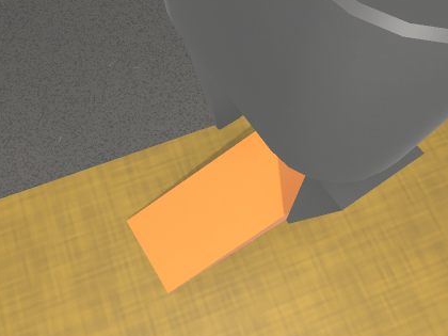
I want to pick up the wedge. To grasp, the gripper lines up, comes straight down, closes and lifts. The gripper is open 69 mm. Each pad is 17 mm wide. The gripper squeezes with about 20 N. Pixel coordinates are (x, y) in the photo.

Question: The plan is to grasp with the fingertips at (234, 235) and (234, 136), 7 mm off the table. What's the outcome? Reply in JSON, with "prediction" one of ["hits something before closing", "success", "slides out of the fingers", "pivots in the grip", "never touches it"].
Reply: {"prediction": "hits something before closing"}
